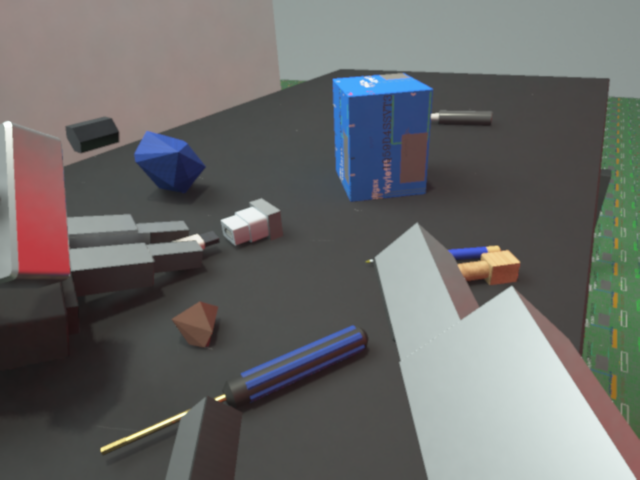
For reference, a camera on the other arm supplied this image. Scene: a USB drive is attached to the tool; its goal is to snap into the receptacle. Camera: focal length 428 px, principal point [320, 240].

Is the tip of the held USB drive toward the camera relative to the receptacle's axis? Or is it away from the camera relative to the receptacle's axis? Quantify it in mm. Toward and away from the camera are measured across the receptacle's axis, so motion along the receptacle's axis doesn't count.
Can't tell exactly from this view: probably between 2.0 mm toward and 9.0 mm away. I'd look again from closer, or from another side.

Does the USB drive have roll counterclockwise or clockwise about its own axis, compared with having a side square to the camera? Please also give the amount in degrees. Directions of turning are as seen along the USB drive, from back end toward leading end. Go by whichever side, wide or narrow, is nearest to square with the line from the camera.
Can't tell exactly from this view: somewhere between 45 degrees clockwise and 15 degrees clockwise. A closer look or another angle would help.

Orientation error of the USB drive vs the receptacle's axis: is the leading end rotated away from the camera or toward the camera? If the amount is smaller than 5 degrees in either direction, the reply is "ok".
ok

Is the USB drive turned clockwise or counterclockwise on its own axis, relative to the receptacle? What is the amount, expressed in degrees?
Hard to tell from this view: probably between 20 degrees clockwise and 10 degrees counterclockwise. I'd look again from closer, or from another side.
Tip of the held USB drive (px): [216, 236]
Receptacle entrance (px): [228, 232]
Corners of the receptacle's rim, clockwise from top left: [223, 226], [231, 232], [232, 238], [225, 232]
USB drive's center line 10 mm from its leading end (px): [203, 240]
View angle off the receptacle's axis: 72 degrees

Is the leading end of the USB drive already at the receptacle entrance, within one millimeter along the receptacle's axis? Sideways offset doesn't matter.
No
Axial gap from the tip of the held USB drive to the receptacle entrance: 9.7 mm
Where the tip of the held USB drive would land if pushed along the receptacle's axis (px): [228, 232]
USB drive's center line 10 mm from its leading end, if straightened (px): [203, 241]
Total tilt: 3 degrees
